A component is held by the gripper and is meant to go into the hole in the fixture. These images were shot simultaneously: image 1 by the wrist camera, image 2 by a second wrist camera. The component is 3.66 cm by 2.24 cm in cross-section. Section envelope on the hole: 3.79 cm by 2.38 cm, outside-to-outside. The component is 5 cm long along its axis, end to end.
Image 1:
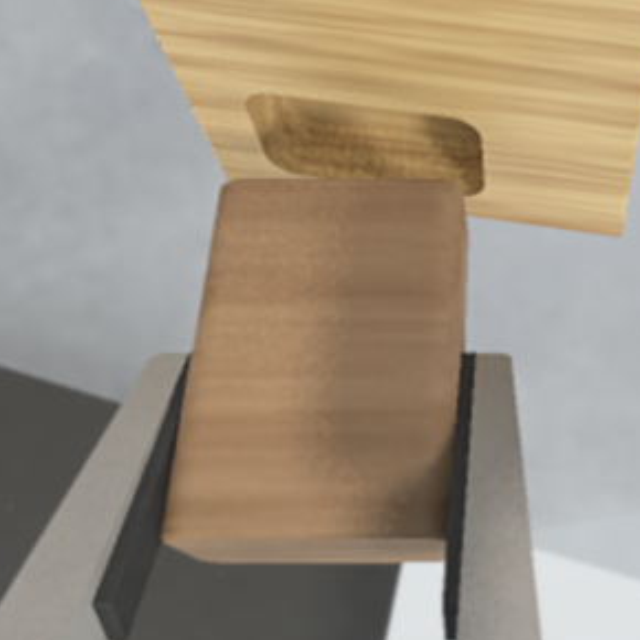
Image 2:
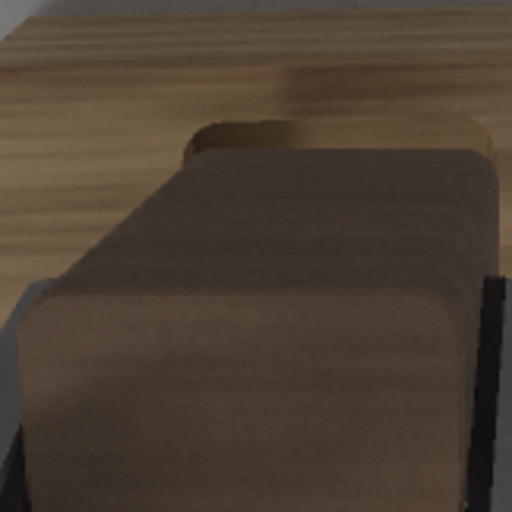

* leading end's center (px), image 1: [349, 211]
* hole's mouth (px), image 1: [368, 147]
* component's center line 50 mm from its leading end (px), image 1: [317, 548]
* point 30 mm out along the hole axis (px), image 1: [320, 316]
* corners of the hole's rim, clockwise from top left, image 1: [238, 89], [480, 120], [486, 199], [271, 170]
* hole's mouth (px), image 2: [342, 210]
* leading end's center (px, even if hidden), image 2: [342, 241]
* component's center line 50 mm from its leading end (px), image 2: [243, 418]
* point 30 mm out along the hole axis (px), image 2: [339, 301]
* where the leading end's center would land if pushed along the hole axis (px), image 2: [343, 208]
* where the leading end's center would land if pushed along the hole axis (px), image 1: [367, 148]

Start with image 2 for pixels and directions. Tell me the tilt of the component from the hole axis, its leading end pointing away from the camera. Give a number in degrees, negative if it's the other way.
2

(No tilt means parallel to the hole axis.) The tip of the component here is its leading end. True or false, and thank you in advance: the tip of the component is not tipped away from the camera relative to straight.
False

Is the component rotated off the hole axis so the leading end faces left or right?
right

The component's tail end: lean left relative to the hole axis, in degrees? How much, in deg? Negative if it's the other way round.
9

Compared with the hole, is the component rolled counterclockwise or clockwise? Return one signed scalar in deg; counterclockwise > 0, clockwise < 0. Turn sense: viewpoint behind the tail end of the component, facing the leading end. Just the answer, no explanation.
0

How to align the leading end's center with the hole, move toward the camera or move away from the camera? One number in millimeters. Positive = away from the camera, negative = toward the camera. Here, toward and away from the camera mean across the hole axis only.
0.2
